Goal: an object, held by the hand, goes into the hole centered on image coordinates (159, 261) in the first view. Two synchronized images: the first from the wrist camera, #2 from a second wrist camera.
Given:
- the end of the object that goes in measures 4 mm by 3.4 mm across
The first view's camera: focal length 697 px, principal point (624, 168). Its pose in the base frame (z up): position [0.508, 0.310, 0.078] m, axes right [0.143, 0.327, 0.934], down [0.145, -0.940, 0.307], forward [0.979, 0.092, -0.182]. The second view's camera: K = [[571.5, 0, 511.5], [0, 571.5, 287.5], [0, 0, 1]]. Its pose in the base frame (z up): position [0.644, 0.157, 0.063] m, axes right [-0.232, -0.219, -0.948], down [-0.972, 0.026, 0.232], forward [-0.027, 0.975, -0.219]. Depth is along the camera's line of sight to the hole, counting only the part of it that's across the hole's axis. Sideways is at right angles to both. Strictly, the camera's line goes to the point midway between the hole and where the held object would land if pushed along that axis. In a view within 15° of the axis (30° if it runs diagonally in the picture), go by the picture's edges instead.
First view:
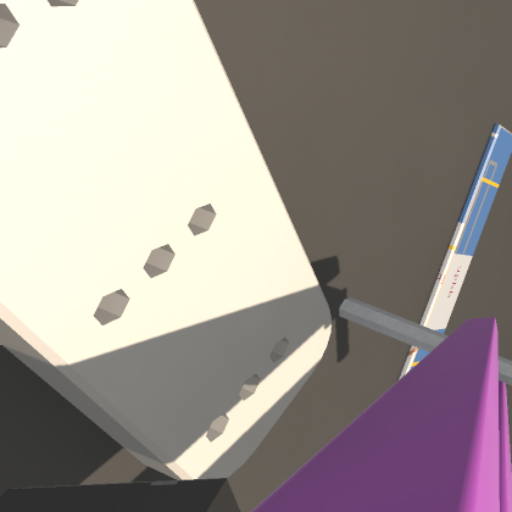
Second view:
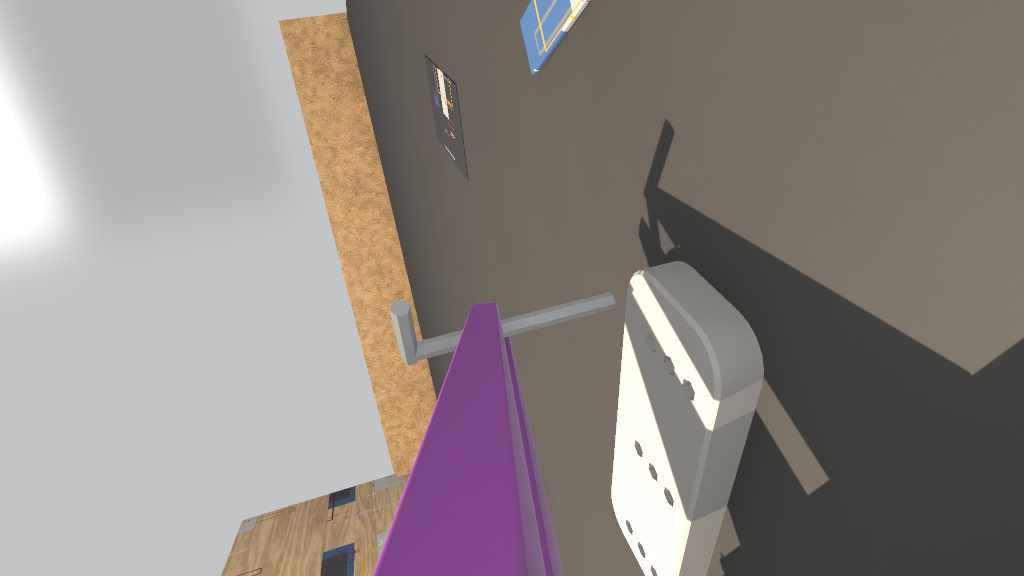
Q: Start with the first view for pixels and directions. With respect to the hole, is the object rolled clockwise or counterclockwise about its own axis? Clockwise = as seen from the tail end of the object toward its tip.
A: Clockwise

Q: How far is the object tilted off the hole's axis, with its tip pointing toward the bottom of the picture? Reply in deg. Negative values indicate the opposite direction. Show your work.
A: Tip at (344, 306)
30 mm back along its center line: (487, 363)
If it were straight, that would be at (487, 363)
The difference has a component of 0.1 px toward the bottom of the picture
At about 5.85 px/mm, that's 0.1 / 5.85 = 0.0 mm
Its tail end leans asin(0.0 / 30) = 0° that way
Answer: 0

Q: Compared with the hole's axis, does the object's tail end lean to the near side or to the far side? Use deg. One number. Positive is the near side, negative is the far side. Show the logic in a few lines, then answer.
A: If it were straight, the object would be seen about 63° from end-on
It's seen about 63° from end-on
Its tail end leans 63 - 63 = 0°
Answer: 0

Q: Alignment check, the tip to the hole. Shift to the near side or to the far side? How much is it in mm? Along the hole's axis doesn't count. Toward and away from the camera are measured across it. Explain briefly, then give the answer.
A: The first view: tip at (344, 306), hole at (159, 261)
The second view: tip at (612, 299), hole at (653, 471)
Let g be the gap along the axis, d the offset away from the first view's camera, and s the offset downward in the first view
s ≈ -3.9 mm
In the first view it looks 30.4 mm out along the axis: 0.78 g + 0.63 d + 0.01 s = 30.4
In the second view it looks -5.6 mm out along the axis: 0.94 g - 0.21 d - 0.28 s = -5.6
Solving: g = 2.9 mm, d = 44.8 mm
Answer: Near side, 44.8 mm
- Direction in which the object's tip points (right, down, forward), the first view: [-0.93, -0.31, 0.18]
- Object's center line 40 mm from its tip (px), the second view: (443, 344)
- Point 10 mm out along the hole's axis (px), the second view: (616, 484)
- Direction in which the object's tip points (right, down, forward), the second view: [0.95, -0.23, 0.22]
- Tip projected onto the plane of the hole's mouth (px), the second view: (624, 296)
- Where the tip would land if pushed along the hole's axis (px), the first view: (330, 300)

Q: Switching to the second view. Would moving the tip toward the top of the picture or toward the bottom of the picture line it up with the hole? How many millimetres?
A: Down, 40.8 mm

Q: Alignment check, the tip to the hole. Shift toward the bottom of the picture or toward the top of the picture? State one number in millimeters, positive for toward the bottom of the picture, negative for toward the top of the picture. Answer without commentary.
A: 40.8
